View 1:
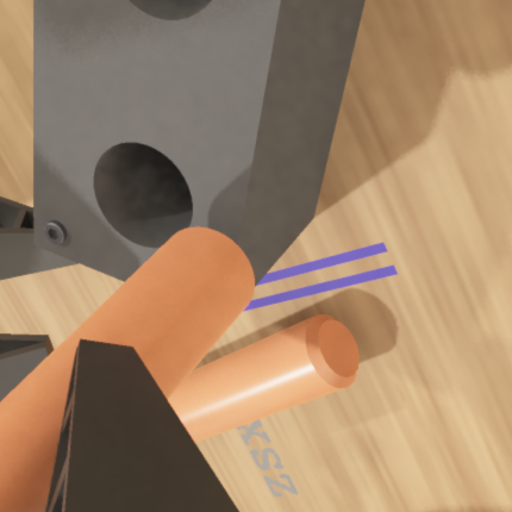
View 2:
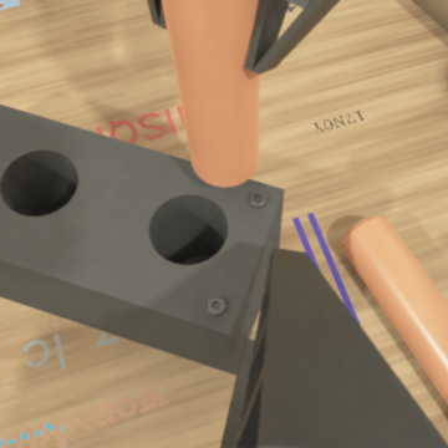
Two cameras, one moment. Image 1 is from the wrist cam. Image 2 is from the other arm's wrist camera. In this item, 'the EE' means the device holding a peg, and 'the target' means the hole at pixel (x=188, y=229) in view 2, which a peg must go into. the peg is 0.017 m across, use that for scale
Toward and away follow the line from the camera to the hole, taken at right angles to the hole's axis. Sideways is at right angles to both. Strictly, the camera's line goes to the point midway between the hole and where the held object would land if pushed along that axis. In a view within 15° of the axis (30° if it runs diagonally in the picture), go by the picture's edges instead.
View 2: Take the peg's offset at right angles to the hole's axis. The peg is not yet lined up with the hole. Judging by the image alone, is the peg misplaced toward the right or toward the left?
Toward the right
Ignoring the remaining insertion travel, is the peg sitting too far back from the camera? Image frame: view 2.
Yes.
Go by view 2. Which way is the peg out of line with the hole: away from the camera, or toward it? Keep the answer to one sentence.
It is out of line away from the camera.
